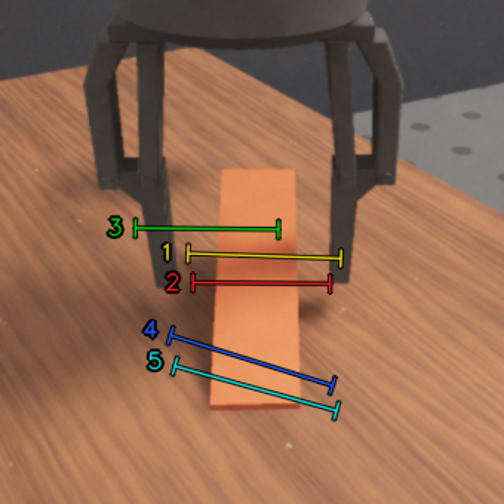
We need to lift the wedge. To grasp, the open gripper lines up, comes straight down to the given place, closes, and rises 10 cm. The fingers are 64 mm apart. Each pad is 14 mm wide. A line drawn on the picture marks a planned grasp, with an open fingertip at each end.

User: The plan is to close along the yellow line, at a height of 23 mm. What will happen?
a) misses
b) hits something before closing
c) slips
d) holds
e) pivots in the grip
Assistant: d
